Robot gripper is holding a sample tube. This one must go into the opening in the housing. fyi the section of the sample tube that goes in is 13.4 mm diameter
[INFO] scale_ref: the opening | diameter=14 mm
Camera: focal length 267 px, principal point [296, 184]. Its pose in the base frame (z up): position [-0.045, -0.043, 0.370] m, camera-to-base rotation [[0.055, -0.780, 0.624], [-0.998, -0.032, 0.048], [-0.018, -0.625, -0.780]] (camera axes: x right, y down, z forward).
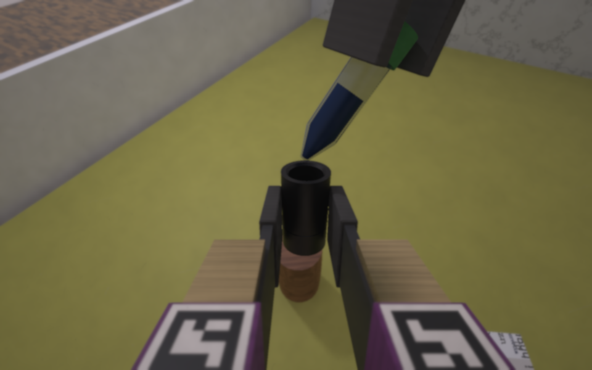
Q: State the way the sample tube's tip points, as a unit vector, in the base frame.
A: [-0.38, 0.53, -0.76]

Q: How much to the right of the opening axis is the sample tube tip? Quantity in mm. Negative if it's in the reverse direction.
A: -0.9

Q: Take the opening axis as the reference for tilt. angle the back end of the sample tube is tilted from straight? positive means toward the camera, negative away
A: -5°

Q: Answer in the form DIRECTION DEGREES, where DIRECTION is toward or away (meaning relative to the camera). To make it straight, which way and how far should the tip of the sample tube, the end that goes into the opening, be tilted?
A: away 5

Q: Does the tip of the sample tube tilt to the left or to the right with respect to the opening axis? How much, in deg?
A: left, 32 degrees

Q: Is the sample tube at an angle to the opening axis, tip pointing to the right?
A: no

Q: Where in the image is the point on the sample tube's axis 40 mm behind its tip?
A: [368, 66]

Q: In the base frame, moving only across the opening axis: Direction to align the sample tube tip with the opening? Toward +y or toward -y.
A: -y

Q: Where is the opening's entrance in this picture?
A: [305, 171]

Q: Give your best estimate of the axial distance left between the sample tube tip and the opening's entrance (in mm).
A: 4.2 mm

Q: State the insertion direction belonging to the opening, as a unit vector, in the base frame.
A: [-0.35, 0.00, -0.94]

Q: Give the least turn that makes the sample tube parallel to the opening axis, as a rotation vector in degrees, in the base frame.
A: [-30, -5, 11]

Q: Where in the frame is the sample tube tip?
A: [303, 158]

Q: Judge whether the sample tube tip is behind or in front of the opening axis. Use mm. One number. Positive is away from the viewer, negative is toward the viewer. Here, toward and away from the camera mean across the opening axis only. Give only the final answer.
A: 2.4

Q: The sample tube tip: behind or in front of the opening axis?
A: behind
